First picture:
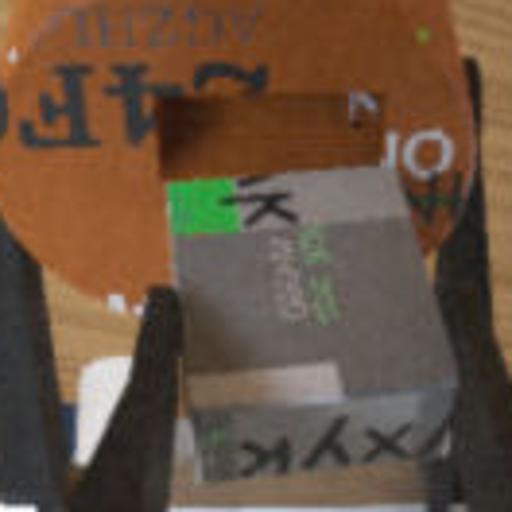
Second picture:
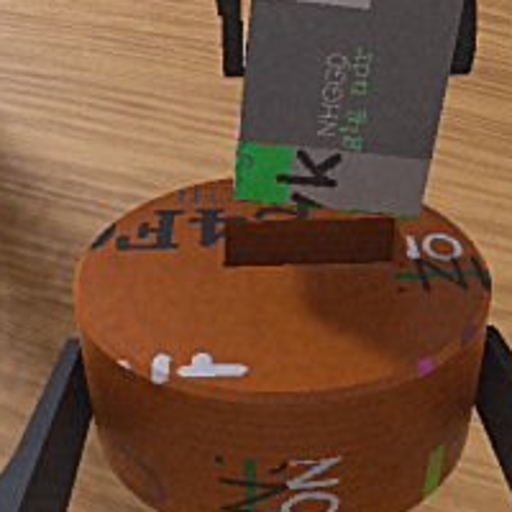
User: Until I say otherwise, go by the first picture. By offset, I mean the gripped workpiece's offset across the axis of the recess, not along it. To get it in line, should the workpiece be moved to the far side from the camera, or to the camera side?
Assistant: To the camera side, 3 mm.

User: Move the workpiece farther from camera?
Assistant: No

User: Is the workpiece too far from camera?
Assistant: Yes

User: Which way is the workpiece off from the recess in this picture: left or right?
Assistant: right

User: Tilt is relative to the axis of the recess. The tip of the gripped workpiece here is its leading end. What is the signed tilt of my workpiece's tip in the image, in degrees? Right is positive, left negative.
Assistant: -7°

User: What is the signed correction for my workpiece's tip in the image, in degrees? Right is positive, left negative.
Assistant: 7°

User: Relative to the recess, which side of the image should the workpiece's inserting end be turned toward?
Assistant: Right
